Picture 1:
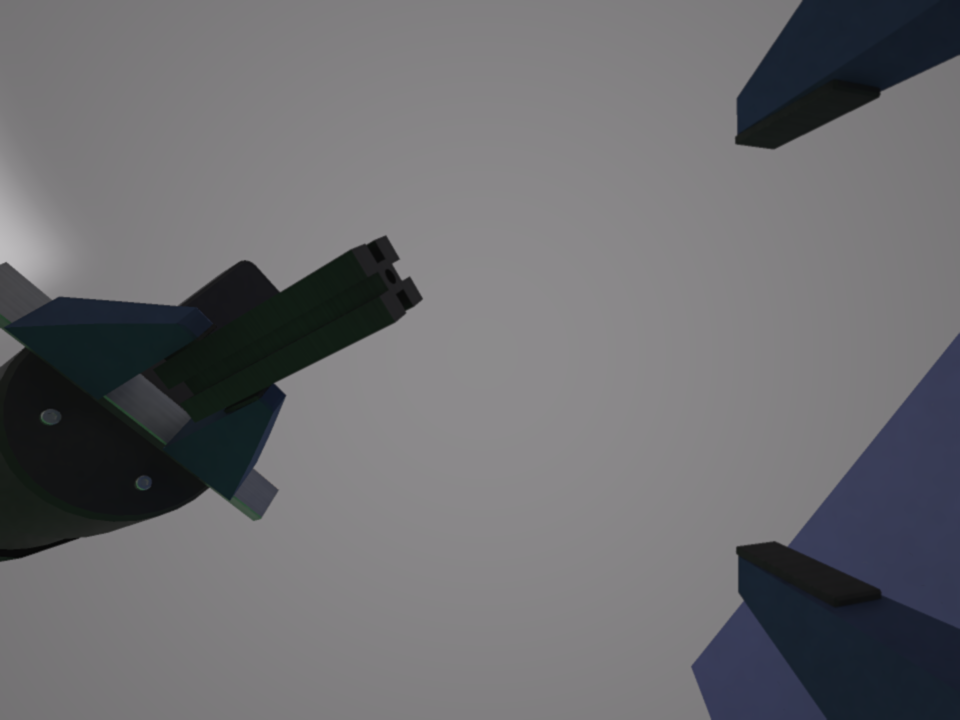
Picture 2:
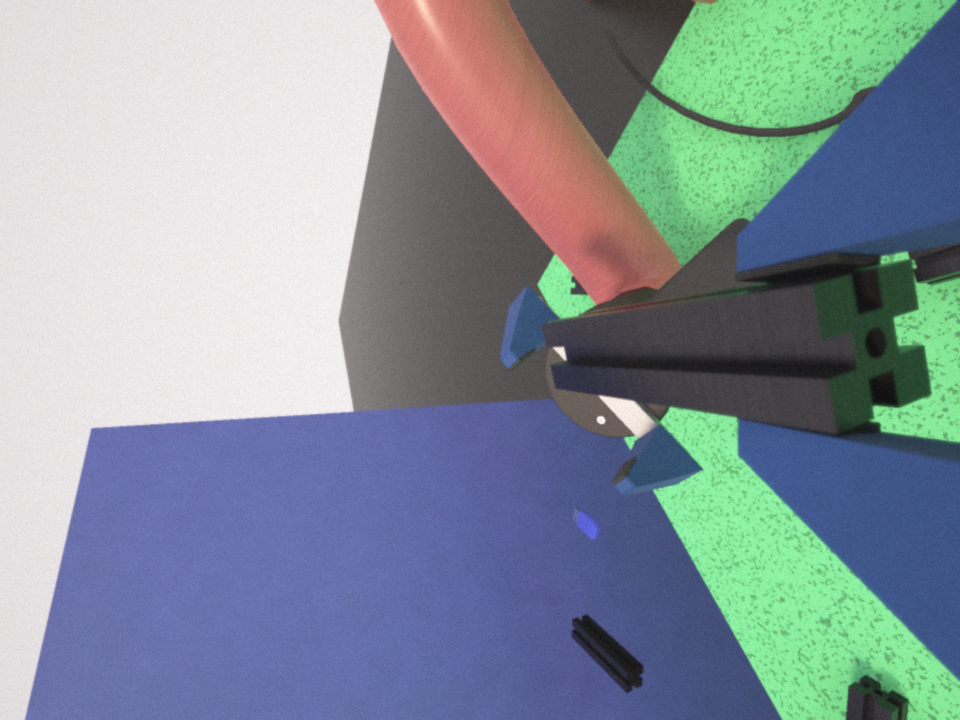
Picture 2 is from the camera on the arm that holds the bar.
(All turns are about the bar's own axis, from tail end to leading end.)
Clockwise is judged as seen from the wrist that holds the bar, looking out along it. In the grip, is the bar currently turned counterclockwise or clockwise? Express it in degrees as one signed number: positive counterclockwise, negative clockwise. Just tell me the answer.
13

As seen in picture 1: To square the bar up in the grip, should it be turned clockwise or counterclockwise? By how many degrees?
counterclockwise, 13°

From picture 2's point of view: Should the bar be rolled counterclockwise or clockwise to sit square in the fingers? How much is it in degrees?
clockwise, 13°

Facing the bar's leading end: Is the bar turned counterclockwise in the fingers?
no
